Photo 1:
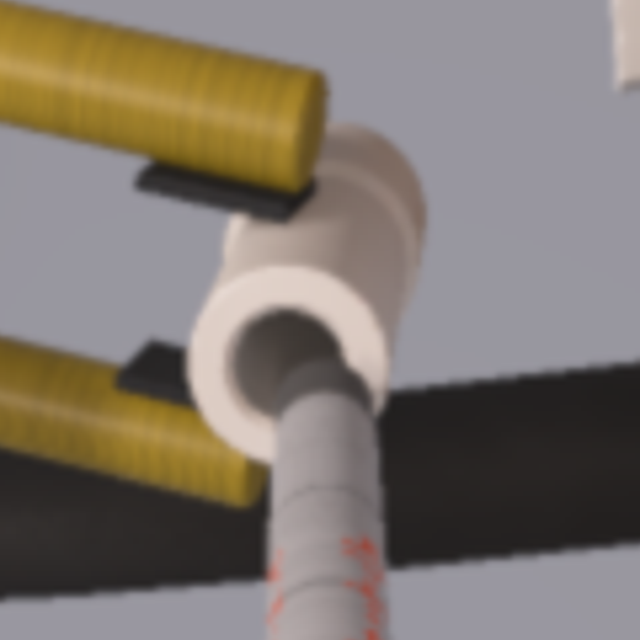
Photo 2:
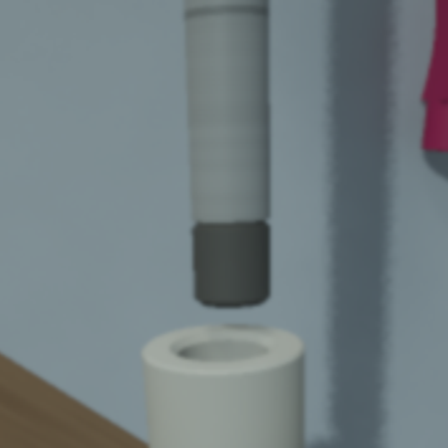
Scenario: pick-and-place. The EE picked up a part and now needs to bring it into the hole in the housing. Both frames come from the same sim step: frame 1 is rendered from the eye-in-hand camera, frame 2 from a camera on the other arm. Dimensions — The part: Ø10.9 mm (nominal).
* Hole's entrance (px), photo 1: (288, 369)
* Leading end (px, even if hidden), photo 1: (324, 404)
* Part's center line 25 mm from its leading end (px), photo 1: (326, 494)
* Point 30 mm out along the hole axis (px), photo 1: (259, 465)
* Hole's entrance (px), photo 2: (223, 345)
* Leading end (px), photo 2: (232, 303)
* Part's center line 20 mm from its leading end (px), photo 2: (229, 151)
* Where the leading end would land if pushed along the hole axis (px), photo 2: (233, 335)
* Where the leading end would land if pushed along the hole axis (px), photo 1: (328, 390)
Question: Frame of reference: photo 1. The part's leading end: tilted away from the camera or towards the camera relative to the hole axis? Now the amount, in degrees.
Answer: 0.1° towards
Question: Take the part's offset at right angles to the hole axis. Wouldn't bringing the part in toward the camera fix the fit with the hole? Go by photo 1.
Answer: Yes
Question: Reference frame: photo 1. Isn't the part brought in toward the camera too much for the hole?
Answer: No
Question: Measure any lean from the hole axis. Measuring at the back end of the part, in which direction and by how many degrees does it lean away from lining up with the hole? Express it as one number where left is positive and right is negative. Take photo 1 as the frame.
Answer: -5.2°
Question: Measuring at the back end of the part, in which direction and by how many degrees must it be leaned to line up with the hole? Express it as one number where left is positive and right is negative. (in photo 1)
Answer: +5.2°
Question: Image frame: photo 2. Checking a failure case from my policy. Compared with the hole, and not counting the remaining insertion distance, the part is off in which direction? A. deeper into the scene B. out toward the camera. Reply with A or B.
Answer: A
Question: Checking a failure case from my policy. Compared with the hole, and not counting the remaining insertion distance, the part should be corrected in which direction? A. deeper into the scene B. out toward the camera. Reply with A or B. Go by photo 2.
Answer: B
